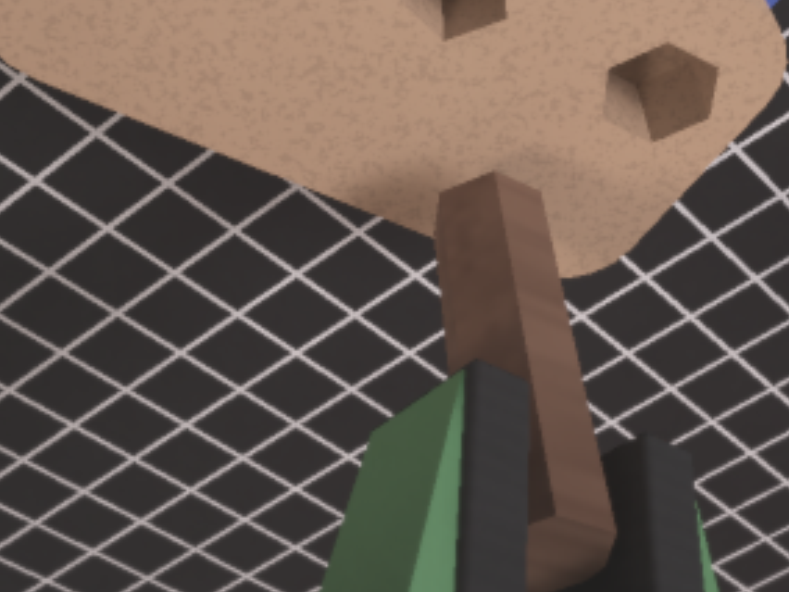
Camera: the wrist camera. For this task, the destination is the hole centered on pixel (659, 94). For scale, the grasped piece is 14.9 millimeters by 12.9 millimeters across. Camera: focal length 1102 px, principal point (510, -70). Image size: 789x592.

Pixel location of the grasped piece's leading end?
(487, 212)
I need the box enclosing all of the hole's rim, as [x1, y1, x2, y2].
[602, 45, 717, 140]
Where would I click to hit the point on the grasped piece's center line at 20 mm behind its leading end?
(509, 347)
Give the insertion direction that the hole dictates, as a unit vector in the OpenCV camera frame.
[-0.08, -0.51, 0.86]
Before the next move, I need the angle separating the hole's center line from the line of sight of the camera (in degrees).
41
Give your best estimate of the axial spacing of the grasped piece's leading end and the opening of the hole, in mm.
8
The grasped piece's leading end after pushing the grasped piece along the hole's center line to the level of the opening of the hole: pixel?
(483, 171)
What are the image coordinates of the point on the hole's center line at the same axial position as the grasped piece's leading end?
(671, 133)
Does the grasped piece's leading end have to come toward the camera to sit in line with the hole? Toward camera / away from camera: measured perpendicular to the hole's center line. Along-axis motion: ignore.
yes
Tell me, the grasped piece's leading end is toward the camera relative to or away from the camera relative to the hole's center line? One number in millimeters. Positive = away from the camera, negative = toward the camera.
8
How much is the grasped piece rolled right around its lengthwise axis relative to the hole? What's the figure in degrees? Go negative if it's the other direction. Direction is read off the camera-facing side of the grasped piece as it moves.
4
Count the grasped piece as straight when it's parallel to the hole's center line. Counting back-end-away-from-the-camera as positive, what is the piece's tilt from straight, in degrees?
3 degrees
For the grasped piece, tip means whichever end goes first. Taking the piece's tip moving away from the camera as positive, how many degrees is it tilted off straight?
-3°
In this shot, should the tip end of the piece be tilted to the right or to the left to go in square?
It should be tilted to the right.
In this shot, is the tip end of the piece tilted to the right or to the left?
It's tilted to the left.
